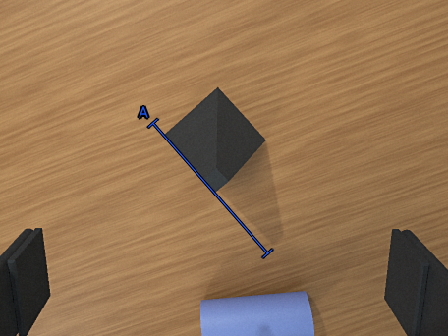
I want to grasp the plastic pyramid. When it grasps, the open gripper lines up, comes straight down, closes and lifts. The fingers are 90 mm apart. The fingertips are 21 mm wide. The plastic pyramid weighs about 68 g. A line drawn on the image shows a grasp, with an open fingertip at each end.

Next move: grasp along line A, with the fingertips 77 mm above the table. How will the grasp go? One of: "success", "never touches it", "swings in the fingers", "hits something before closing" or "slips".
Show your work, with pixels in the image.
Open fingertips: [153, 123] and [267, 253]
Way in: clear.
Between the pads: nothing. They close 6 mm short of it.
Answer: never touches it
